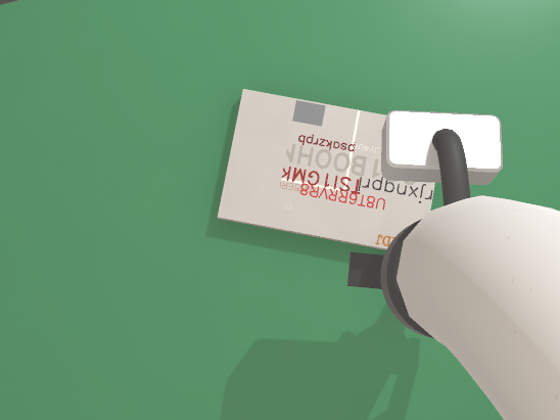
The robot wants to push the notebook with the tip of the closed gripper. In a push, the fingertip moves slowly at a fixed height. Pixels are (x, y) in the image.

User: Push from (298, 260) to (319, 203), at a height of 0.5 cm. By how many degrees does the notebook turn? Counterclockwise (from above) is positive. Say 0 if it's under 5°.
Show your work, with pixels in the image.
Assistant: In the image, it goes mostly up.
The center of mass is at (331, 172).
The push's line passes through the center of mass.
Pushing up, through the center of mass, slides it with almost no turn.
Answer: 0
